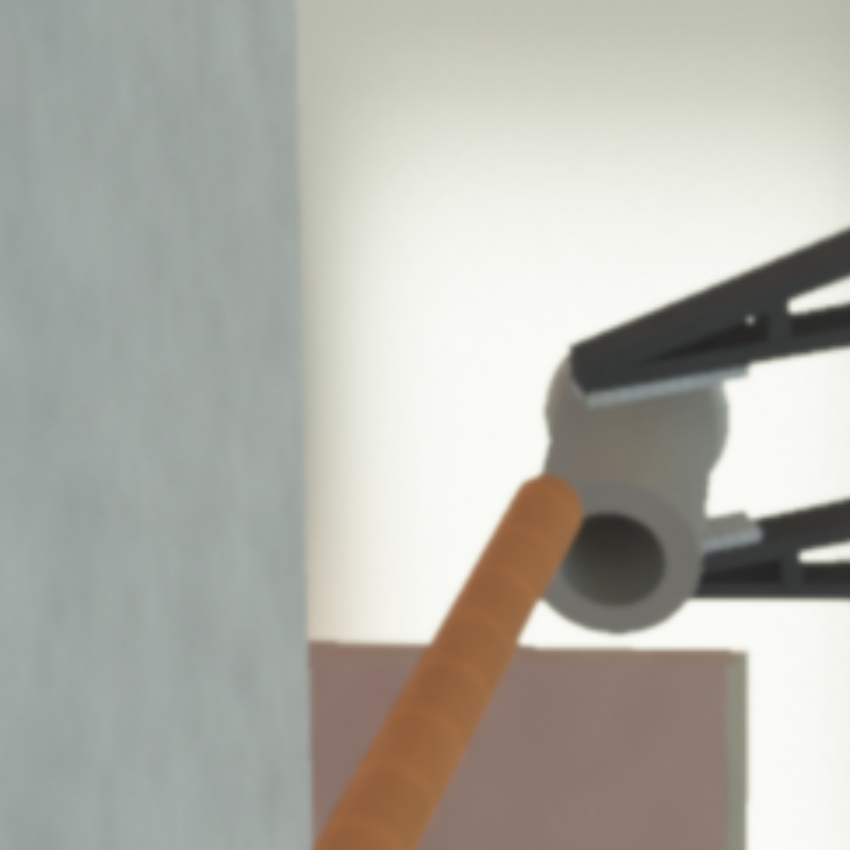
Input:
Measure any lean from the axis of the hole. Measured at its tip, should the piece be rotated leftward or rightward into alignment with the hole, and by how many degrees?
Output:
Leftward, 7°
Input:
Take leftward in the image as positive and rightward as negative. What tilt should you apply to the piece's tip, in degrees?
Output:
7°
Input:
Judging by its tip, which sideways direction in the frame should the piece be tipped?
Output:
Left
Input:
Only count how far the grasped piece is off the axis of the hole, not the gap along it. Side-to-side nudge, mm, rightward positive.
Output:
7.3 mm
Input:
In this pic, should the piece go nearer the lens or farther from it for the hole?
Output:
Farther
